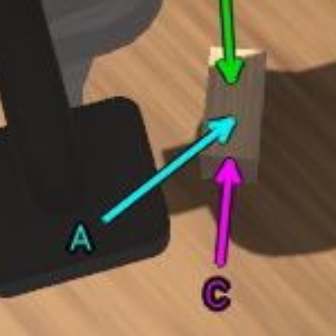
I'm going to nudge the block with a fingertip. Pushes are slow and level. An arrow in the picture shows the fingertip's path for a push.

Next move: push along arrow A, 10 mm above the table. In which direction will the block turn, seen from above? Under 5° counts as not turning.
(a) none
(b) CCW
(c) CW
b
